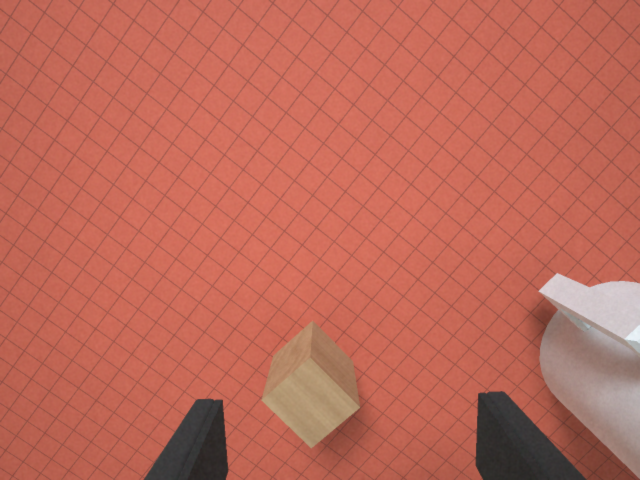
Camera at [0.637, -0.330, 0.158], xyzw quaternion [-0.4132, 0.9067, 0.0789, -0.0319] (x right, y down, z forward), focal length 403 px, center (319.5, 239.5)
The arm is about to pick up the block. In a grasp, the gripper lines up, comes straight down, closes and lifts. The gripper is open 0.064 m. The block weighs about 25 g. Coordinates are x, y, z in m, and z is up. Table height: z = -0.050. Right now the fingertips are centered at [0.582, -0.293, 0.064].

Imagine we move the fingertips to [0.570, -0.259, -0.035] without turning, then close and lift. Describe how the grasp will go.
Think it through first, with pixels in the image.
Open fingertips: [240, 365] and [365, 361]
Their height above the table: 0.015 m
Way in: clear.
The fingers overlap it by 0.029 m from their tips.
Width at the pads: 0.043 m
Once gripped, the pads press on it head-on.
Weight: about 25 g
Center of mass: [312, 378], 0.004 m horizontally from the middle of where it's gripped
The pads can hold that.
Answer: It's held firmly, and lifts cleanly.

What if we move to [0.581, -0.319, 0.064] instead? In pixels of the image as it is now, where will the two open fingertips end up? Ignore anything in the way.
[305, 373] and [564, 367]

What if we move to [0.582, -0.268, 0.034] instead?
[194, 419] and [384, 414]

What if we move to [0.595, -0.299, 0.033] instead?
[235, 334] and [430, 328]

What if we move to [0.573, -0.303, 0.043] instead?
[288, 390] and [496, 384]

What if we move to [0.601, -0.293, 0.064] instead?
[173, 382] and [428, 375]

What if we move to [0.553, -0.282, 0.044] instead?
[279, 478] and [481, 473]

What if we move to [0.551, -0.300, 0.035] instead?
[326, 427] and [518, 423]

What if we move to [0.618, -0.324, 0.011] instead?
[256, 224] and [432, 218]
